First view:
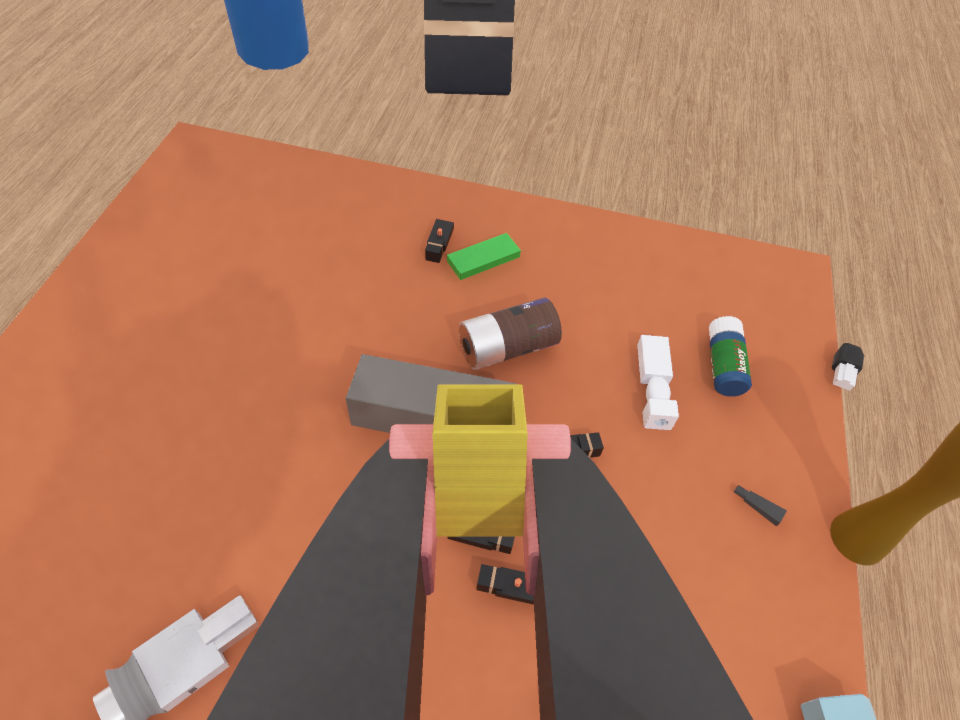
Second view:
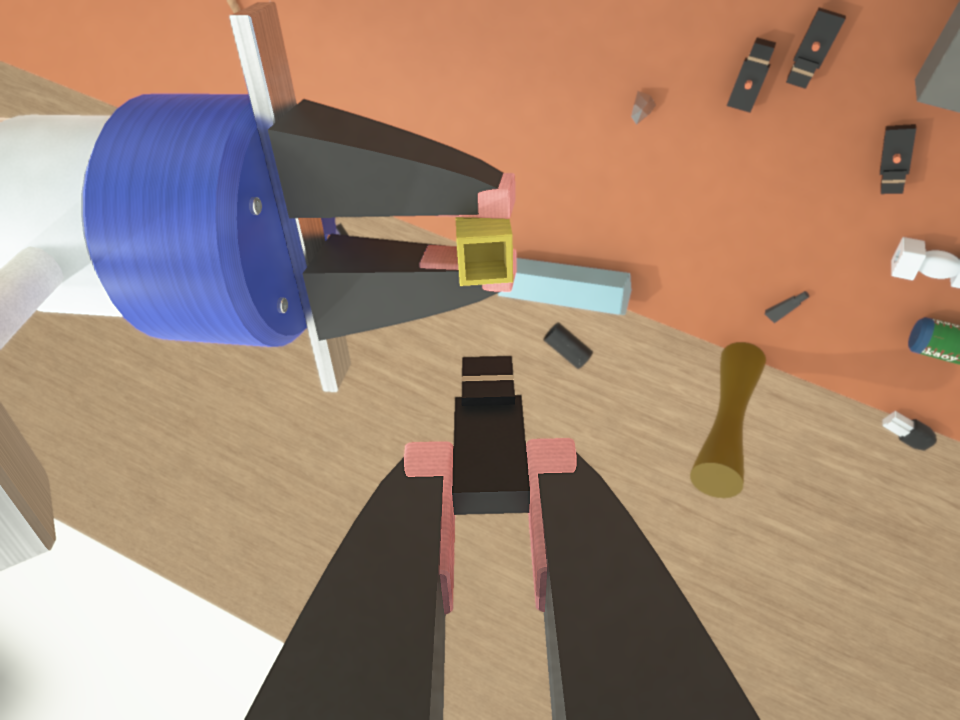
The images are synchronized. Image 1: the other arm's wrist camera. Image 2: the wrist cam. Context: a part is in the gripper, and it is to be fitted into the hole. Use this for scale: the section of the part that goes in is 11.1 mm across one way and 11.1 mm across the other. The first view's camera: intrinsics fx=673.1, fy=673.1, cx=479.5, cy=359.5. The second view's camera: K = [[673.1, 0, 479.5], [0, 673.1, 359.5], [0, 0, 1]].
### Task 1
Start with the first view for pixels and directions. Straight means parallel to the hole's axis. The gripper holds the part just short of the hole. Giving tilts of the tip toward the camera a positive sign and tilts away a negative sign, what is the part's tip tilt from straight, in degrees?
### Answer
-2°

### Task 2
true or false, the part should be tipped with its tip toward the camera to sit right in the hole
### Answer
true

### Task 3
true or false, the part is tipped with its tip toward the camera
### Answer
false

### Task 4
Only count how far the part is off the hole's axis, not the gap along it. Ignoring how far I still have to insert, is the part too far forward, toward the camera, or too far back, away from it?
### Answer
It's too far forward.

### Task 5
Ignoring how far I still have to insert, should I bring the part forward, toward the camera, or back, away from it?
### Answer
I should bring it back.

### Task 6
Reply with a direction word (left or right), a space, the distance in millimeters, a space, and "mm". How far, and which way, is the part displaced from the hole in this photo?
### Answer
left 1 mm
